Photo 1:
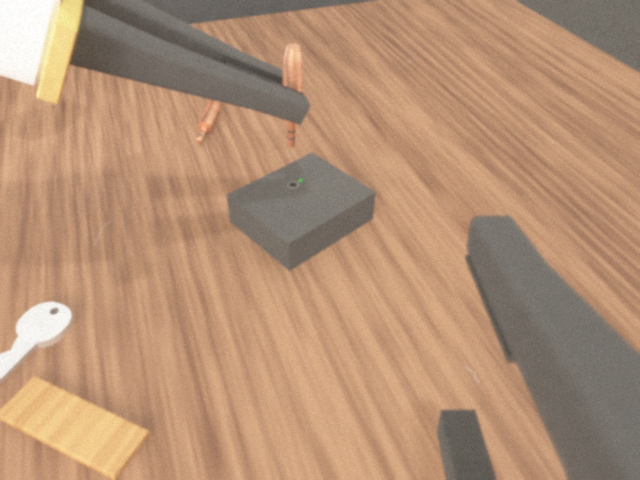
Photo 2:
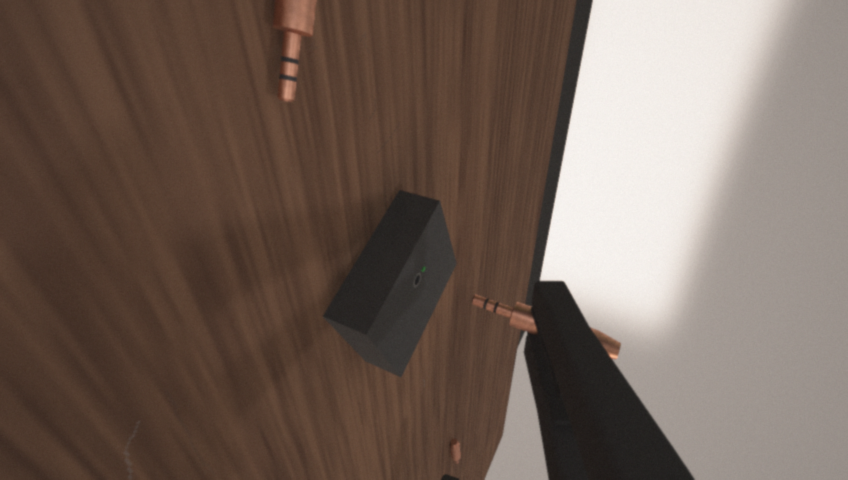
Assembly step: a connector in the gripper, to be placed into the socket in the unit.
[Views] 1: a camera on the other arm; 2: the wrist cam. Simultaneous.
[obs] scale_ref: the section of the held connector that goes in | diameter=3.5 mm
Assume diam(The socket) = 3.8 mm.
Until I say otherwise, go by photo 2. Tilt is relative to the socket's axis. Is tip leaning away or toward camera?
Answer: toward
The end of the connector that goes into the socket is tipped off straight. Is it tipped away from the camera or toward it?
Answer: toward
